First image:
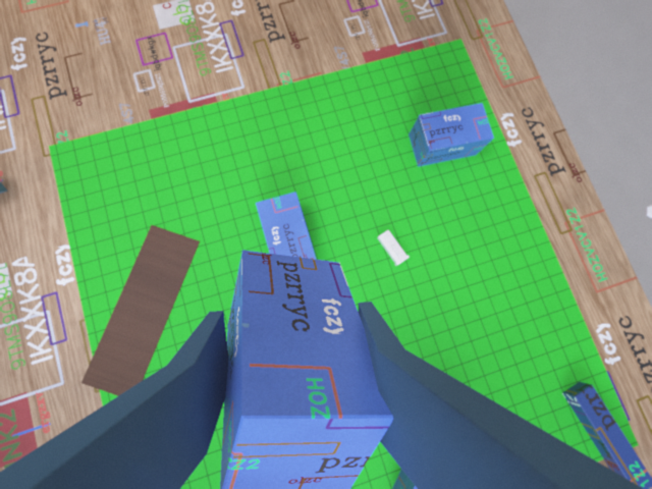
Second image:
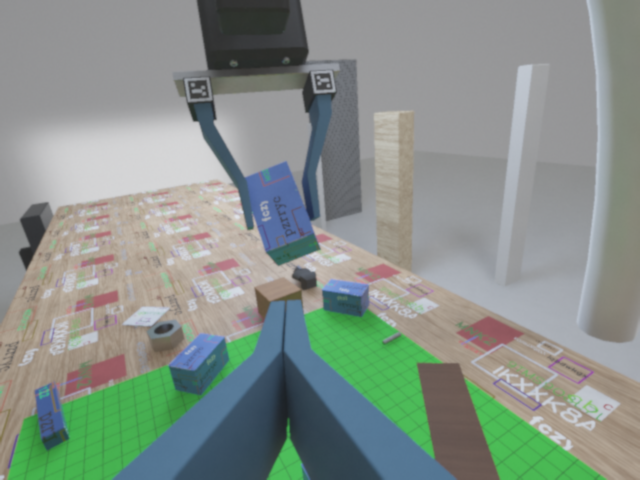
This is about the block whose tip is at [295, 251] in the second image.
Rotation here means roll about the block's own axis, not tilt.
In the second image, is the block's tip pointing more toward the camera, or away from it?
toward
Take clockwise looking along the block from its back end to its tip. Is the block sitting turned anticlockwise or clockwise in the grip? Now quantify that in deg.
clockwise, 17.0°
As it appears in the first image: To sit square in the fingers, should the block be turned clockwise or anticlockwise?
anticlockwise
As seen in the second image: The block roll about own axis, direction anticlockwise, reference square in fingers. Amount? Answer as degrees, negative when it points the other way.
+17.0
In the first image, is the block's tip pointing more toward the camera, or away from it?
away
